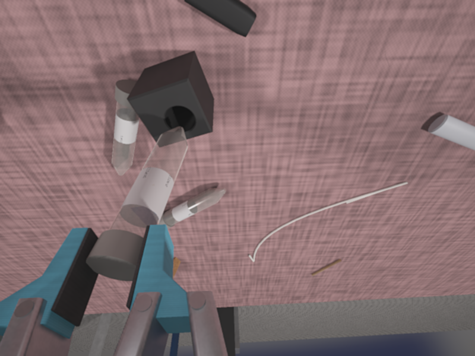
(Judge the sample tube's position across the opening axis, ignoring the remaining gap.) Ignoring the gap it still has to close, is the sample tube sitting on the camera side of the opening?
No
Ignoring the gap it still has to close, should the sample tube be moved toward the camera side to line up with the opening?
Yes
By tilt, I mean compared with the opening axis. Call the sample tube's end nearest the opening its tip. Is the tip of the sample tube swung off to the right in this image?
Yes.
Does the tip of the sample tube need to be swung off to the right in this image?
No.
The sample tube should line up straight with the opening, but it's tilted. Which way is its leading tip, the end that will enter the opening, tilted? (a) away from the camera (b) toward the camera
b
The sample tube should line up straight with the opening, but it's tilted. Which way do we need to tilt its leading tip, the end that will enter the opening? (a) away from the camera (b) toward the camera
a
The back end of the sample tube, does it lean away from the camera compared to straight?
Yes
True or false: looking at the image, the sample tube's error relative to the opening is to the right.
True
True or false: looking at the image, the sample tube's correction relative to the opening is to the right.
False
